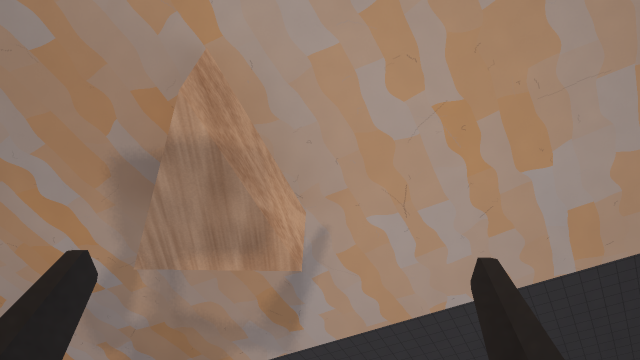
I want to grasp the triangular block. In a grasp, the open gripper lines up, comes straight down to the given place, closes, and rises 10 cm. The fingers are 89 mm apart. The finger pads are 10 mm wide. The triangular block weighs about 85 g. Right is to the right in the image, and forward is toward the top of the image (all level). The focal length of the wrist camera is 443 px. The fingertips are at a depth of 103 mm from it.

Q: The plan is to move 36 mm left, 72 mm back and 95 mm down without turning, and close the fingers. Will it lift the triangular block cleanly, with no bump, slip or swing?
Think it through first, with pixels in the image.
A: Open fingertips: (147, 220) and (323, 223)
Their height above the table: 12 mm
Way in: clear.
The fingers overlap it by 29 mm from their tips.
Width at the pads: 77 mm
Once gripped, the pads press on it head-on.
Weight: about 85 g
Center of mass: (217, 191), 28 mm horizontally from the middle of where it's gripped
The pads can hold that.
Answer: Yes.
